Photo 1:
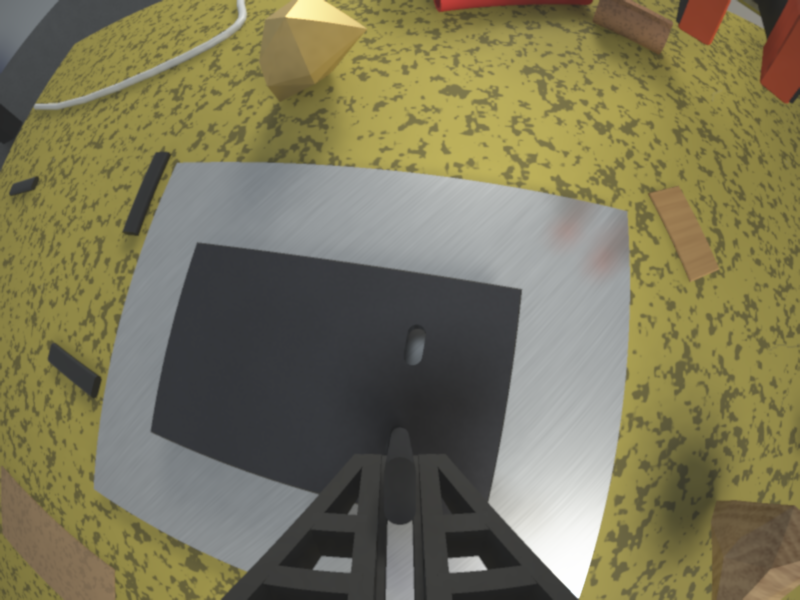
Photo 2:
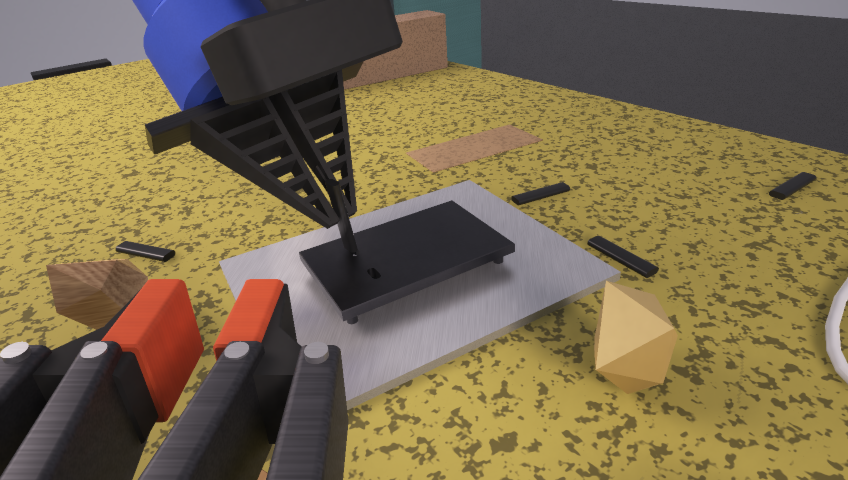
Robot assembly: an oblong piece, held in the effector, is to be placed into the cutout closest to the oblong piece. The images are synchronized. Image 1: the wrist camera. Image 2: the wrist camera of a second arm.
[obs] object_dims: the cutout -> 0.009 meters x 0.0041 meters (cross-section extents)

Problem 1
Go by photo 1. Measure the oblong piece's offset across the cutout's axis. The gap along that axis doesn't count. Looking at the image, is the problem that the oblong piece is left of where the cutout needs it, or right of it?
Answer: It's right of it.
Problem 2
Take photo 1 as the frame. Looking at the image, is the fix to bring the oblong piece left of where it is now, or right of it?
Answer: The fix is to bring it left.
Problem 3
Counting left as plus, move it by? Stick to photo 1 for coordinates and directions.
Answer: 1.1 mm
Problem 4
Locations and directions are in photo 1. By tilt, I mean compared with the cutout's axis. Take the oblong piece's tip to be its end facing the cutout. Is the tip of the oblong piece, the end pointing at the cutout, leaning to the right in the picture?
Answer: No
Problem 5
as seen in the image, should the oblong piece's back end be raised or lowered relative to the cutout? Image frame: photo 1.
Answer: it should be raised.
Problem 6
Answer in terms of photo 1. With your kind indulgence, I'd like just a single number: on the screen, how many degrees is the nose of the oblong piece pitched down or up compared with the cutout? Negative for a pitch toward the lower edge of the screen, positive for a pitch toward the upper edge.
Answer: +2°
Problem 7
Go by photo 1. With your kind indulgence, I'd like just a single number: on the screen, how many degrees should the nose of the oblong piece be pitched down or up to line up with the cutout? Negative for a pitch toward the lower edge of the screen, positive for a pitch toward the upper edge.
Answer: -2°
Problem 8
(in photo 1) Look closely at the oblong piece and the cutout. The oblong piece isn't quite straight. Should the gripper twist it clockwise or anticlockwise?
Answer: clockwise
